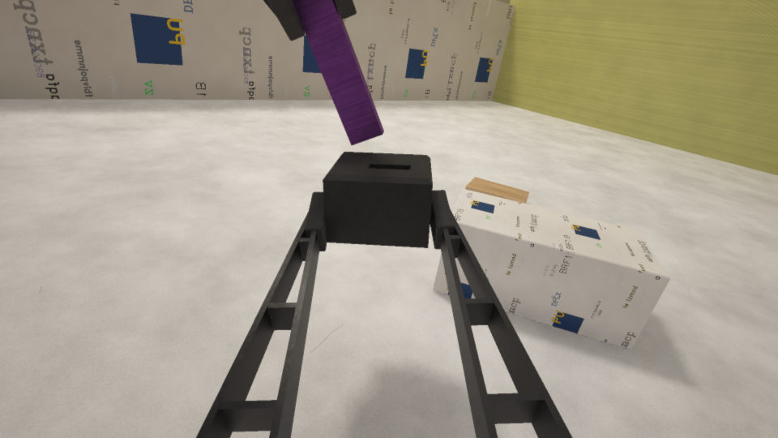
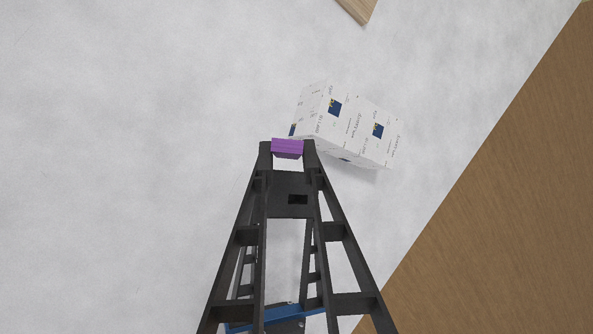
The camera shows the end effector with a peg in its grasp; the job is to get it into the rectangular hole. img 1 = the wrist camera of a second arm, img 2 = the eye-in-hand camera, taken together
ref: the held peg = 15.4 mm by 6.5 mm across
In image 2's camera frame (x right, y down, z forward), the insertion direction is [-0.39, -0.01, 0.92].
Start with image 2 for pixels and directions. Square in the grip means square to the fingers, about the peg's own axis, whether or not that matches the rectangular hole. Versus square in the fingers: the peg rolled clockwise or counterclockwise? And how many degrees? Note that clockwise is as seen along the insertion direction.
Clockwise, 8 degrees
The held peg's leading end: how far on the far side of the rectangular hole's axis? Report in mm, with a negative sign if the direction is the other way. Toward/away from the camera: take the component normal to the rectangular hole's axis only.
-13
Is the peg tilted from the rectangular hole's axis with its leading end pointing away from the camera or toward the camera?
Away
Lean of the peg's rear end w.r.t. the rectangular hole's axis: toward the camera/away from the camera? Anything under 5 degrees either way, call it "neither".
Toward
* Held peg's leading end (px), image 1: (367, 138)
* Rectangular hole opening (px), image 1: (389, 166)
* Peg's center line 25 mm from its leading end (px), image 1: (346, 84)
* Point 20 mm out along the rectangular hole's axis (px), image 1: (390, 112)
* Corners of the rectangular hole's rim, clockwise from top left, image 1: (370, 162), (410, 164), (409, 169), (368, 167)
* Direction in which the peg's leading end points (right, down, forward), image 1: [0.35, 0.86, 0.37]
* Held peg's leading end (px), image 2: (287, 154)
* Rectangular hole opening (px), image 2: (298, 199)
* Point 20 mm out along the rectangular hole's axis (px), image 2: (310, 202)
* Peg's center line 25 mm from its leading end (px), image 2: (287, 152)
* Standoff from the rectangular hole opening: 3 mm
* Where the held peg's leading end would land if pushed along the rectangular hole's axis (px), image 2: (286, 154)
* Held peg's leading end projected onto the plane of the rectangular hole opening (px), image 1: (367, 145)
